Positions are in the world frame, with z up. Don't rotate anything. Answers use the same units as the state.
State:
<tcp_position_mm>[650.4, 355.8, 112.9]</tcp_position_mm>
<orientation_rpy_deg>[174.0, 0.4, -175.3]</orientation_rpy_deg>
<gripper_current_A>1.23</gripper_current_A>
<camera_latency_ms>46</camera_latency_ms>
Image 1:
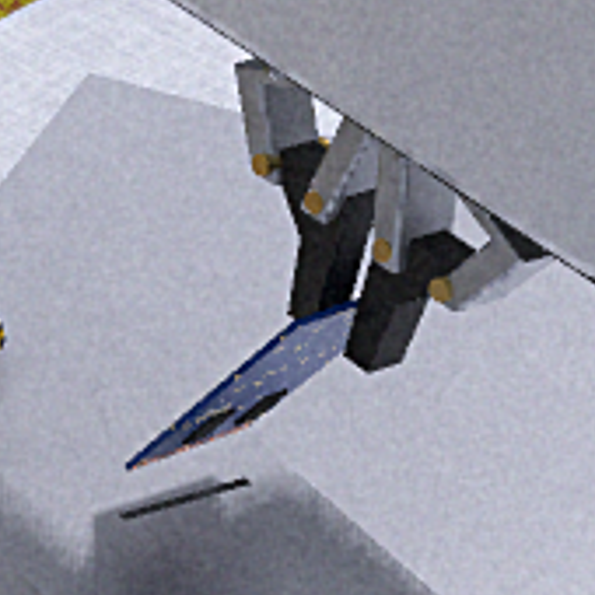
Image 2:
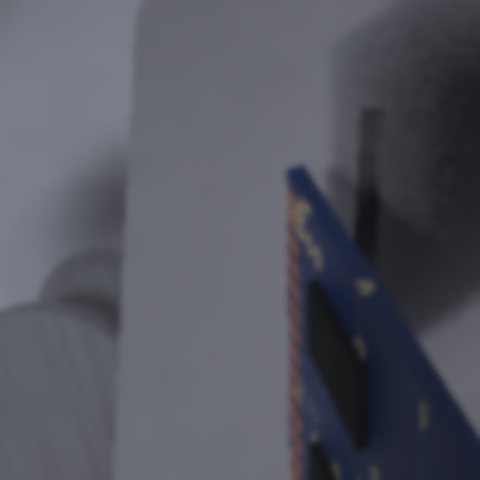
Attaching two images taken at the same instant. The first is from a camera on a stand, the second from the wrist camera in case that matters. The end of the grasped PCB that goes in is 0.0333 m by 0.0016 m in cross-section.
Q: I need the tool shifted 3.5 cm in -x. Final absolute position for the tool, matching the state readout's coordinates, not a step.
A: [615.4, 355.8, 112.9]
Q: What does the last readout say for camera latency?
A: 46 ms
